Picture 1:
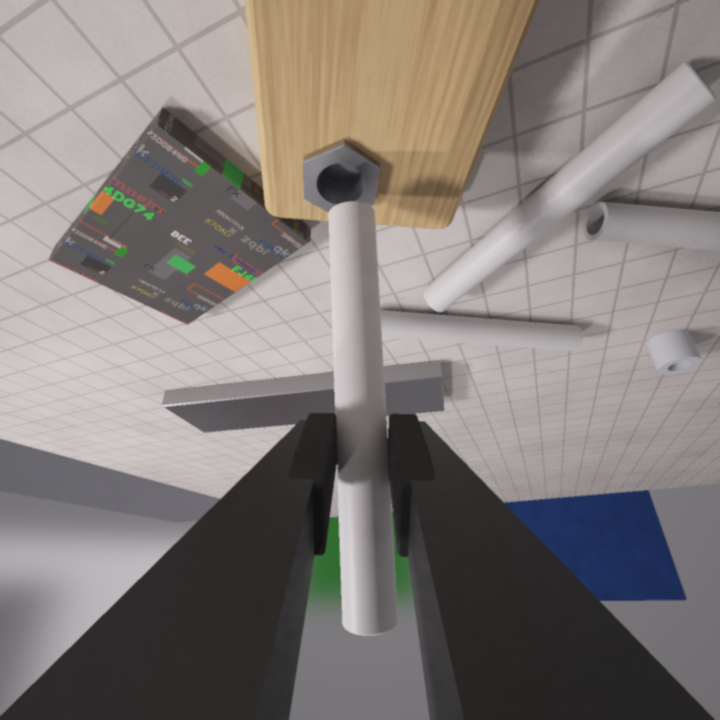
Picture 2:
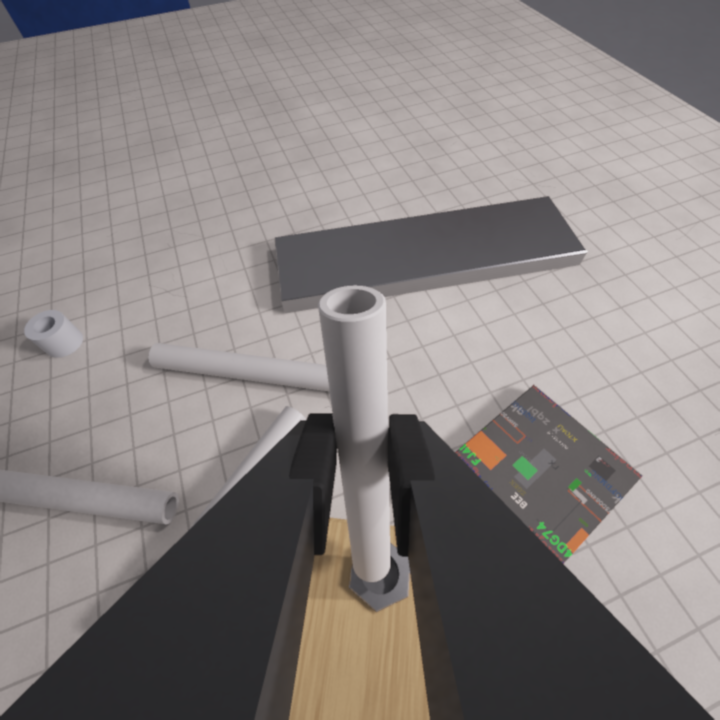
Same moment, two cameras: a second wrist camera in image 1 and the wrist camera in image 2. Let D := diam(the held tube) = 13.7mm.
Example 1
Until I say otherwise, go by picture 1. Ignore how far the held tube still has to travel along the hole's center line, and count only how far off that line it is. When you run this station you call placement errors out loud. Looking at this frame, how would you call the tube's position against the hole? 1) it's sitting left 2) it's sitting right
2
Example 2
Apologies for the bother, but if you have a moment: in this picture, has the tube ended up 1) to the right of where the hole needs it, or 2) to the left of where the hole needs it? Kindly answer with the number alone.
1
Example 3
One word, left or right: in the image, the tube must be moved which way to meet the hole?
left
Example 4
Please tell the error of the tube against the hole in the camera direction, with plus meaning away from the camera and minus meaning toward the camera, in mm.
+2.4 mm
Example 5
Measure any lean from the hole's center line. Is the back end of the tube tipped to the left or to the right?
right
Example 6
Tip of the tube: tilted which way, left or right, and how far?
2.2° to the left
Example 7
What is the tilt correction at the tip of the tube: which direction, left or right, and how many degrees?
Right, 2.2°
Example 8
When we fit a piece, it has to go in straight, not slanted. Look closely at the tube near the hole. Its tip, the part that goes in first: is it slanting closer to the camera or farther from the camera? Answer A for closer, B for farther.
A
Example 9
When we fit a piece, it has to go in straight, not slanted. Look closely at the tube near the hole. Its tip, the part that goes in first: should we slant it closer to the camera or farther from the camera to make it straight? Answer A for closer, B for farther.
B
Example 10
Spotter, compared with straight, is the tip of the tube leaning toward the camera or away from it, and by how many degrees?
Toward the camera, 19.2°
